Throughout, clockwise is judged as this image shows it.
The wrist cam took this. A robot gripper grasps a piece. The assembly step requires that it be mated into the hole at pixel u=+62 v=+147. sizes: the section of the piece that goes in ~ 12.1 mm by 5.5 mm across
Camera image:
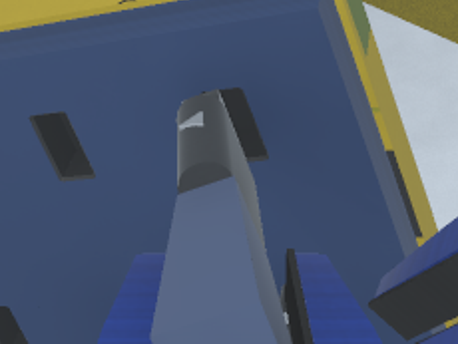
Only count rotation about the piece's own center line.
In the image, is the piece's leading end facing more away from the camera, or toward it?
Away
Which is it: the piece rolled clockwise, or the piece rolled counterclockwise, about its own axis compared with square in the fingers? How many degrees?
20.7° counterclockwise
